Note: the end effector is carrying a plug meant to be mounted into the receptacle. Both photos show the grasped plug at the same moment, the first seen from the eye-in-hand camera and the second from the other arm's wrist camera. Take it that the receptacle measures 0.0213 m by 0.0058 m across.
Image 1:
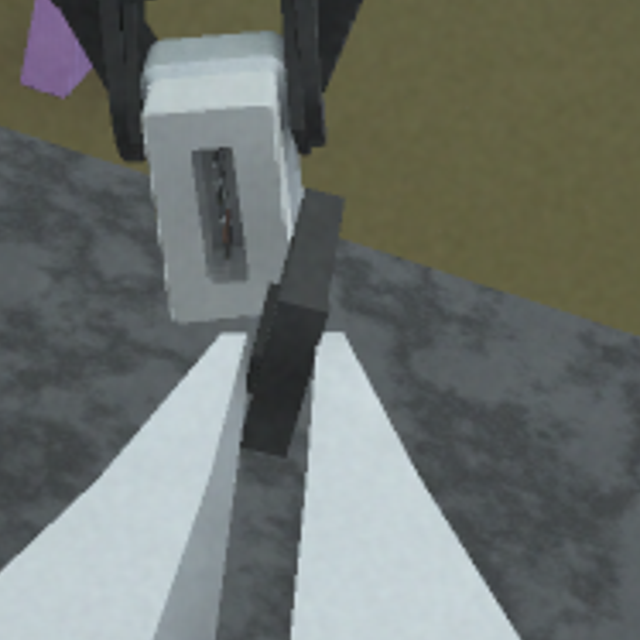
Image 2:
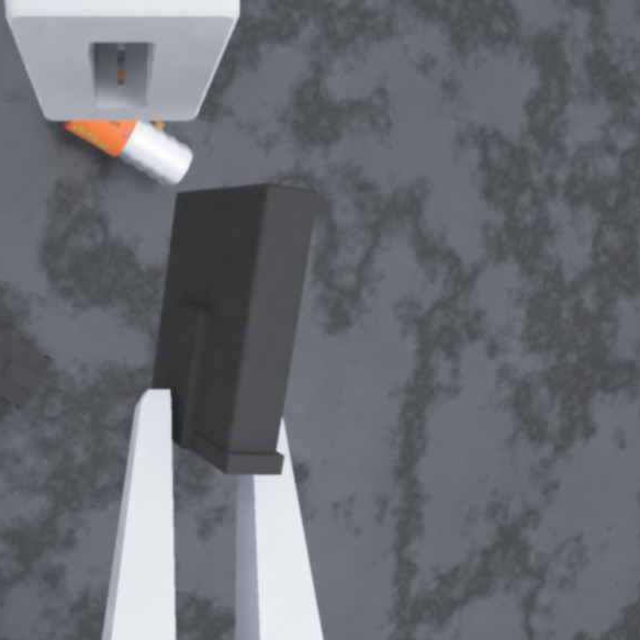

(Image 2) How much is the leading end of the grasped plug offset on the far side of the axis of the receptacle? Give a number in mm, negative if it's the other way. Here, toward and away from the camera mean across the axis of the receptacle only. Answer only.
2.5

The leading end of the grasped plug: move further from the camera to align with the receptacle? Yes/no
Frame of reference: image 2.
no

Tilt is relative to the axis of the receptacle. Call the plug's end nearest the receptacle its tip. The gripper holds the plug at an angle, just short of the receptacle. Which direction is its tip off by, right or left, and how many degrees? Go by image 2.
Right, 7 degrees

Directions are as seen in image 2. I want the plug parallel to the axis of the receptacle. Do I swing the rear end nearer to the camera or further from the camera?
nearer

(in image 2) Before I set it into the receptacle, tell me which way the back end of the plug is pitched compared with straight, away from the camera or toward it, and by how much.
Away from the camera by 3°

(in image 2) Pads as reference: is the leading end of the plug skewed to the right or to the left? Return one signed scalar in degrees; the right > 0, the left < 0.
5

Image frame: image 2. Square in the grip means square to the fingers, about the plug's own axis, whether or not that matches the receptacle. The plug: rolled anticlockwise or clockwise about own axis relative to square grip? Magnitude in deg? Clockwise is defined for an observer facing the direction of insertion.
15° clockwise

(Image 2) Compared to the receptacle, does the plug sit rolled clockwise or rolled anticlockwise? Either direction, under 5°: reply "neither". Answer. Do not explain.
clockwise
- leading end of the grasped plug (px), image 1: (307, 255)
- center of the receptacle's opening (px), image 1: (220, 217)
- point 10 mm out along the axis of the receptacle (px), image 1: (216, 252)
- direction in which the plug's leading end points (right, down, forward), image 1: [0.09, -0.45, 0.89]
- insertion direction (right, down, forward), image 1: [-0.02, -0.39, 0.92]
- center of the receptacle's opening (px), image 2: (121, 80)
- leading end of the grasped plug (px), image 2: (239, 191)
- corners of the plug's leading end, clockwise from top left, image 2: (175, 191), (268, 182), (321, 191), (218, 198)
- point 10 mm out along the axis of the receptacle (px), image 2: (121, 184)
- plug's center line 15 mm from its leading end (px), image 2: (218, 336)
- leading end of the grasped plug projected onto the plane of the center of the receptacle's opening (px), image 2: (241, 84)
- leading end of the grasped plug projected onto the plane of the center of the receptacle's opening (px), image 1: (307, 219)
